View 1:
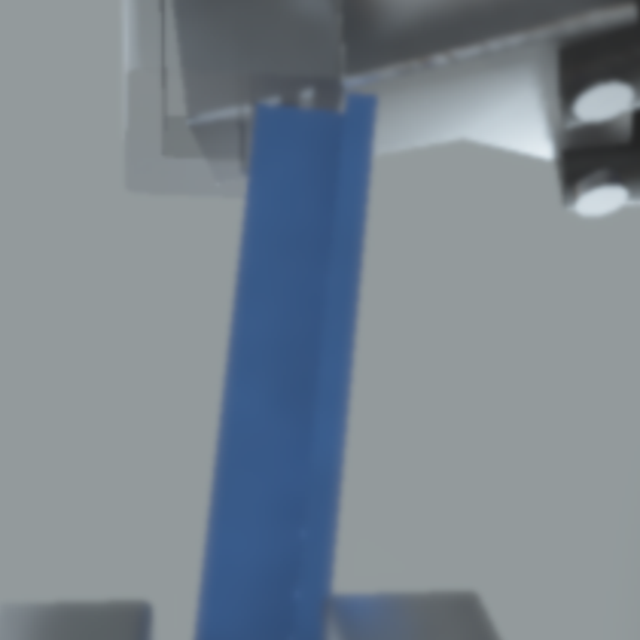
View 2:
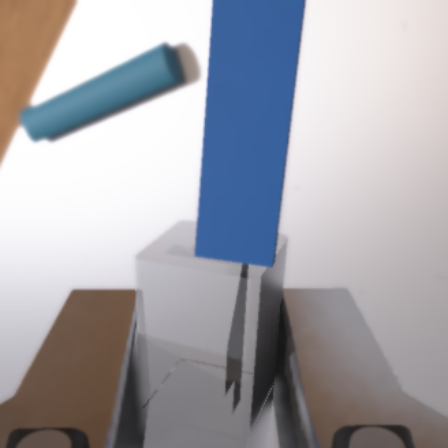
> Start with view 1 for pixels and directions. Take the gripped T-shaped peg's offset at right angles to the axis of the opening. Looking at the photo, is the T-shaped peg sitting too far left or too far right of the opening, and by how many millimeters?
Too far right, 5.9 mm
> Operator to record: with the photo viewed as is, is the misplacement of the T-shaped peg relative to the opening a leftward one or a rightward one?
Rightward
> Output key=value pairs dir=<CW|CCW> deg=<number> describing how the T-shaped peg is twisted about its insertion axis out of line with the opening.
dir=CCW deg=5.7
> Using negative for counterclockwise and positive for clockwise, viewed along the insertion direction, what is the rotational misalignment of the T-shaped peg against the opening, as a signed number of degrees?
-5.7°
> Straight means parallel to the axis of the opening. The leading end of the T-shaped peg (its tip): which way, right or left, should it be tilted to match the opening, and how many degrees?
Left, 7.7°
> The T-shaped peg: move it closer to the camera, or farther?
Farther
